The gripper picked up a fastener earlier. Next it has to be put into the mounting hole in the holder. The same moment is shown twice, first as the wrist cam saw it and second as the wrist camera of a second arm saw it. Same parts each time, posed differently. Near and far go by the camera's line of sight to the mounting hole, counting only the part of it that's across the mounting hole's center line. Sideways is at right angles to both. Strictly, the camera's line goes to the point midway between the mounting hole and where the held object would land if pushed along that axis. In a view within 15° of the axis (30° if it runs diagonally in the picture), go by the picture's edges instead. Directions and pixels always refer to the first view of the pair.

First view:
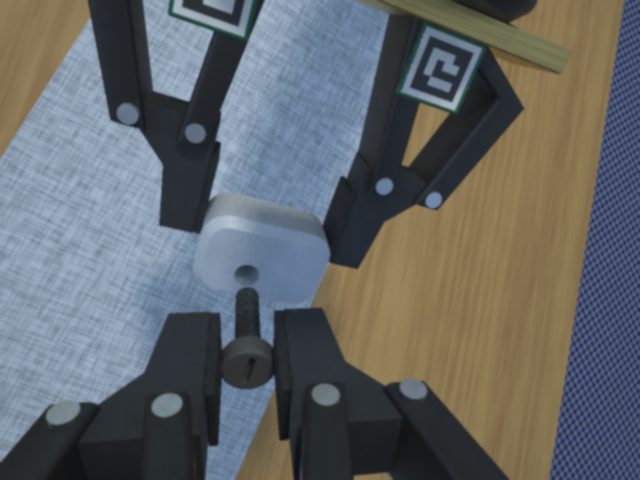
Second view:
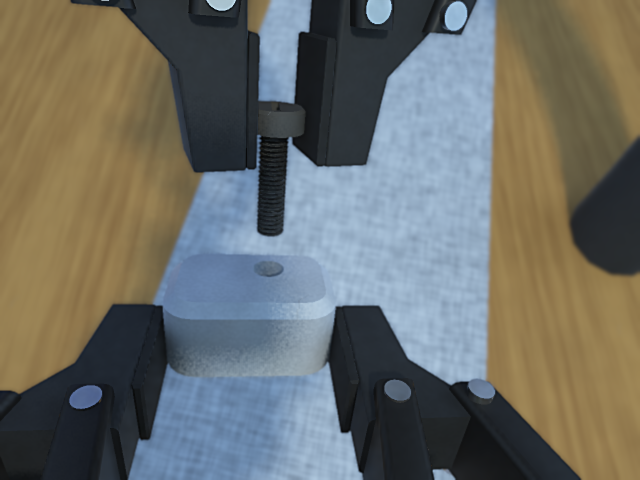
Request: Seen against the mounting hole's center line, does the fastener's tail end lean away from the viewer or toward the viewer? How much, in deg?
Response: 0°
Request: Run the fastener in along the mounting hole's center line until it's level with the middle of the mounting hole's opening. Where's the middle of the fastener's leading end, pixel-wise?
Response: [246, 275]
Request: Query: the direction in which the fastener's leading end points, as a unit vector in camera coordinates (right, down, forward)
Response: [-0.14, -0.49, 0.86]

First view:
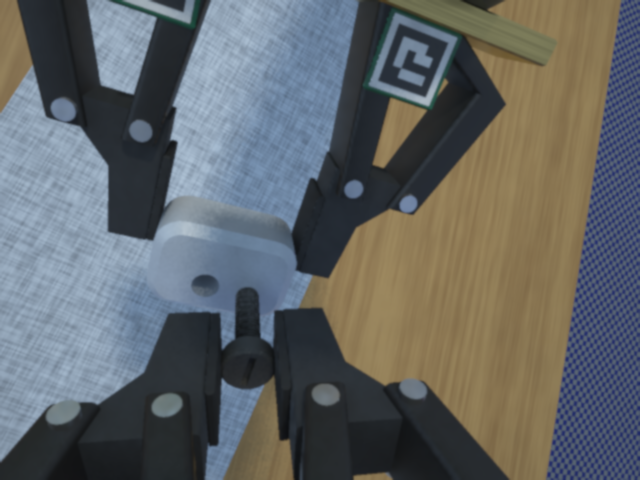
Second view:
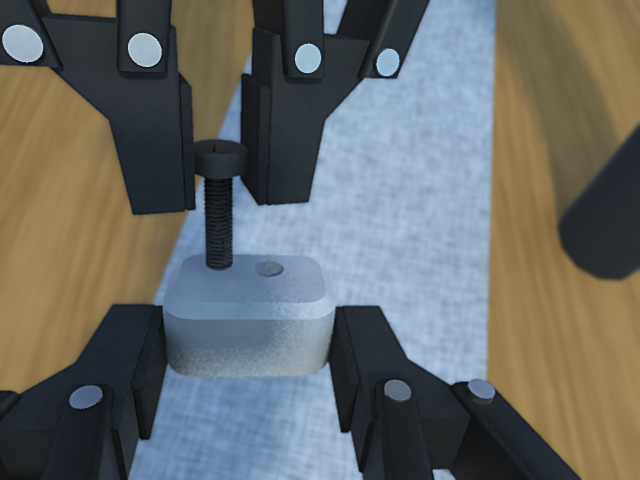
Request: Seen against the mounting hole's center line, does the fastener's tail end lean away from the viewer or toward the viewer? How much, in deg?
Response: 0°
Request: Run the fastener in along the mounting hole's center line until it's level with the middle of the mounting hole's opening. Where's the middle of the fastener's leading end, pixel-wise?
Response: [247, 293]
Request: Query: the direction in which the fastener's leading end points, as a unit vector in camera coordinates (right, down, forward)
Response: [-0.14, -0.49, 0.86]

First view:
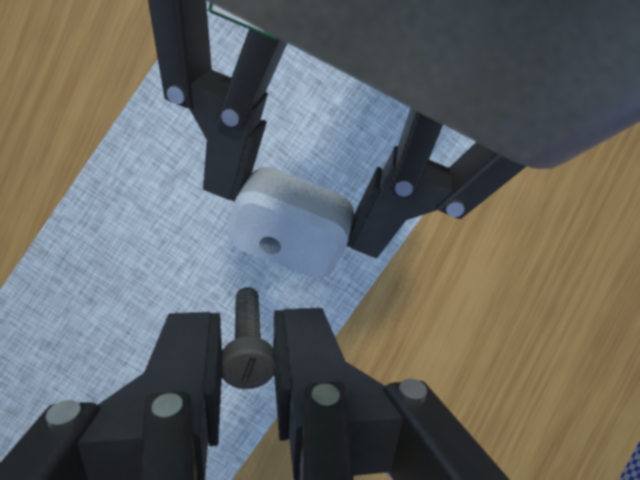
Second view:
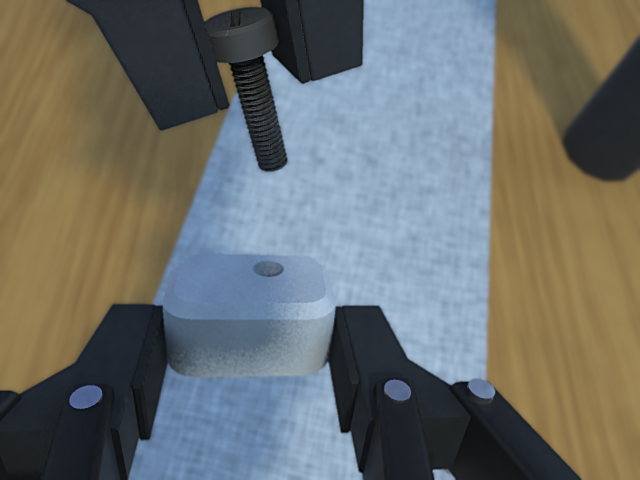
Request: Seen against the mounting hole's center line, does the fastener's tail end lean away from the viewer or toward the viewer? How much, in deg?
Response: 15° toward
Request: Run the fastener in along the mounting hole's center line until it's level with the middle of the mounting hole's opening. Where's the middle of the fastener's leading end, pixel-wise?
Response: [273, 235]
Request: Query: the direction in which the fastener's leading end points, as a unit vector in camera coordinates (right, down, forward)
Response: [-0.14, -0.49, 0.86]

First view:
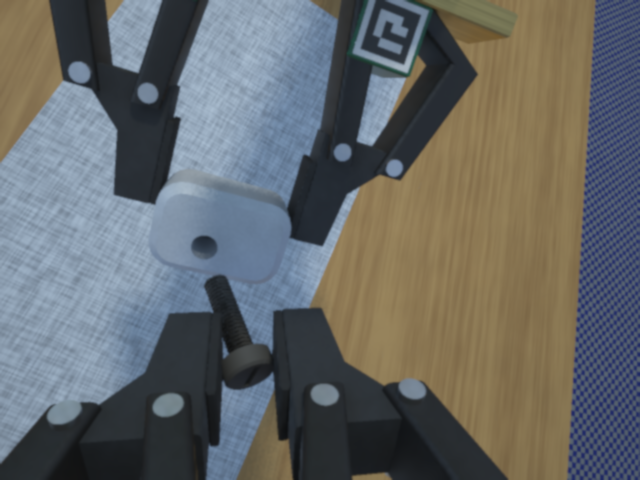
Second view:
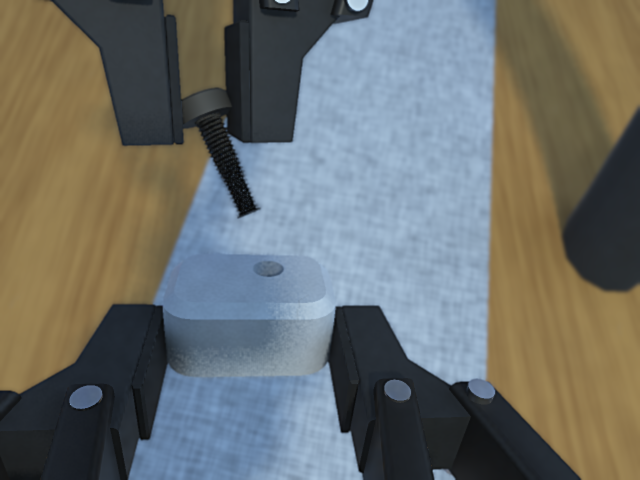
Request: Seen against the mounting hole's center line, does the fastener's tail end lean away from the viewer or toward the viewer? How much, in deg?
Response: 24° away
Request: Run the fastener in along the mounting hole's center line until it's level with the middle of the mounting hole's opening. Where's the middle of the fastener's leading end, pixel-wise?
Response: [218, 262]
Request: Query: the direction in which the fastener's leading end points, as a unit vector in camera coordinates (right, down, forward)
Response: [-0.42, -0.72, 0.56]

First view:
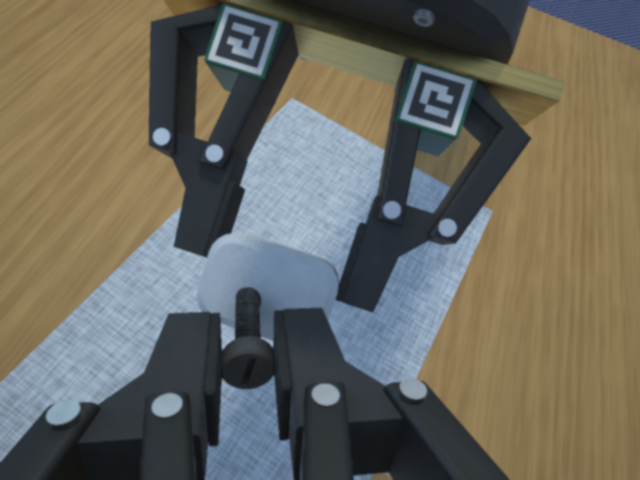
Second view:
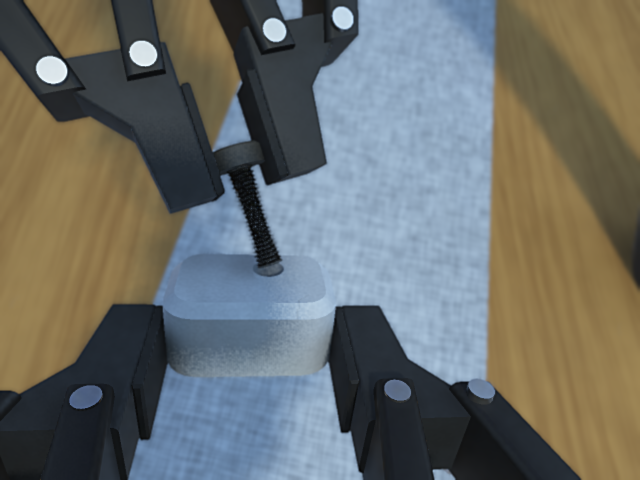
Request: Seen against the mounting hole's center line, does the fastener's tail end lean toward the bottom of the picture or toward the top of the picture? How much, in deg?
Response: 29° down
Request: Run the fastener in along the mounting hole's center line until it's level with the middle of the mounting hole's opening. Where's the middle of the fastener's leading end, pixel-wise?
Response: [248, 294]
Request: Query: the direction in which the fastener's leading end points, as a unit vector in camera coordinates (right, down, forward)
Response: [-0.14, -0.49, 0.86]
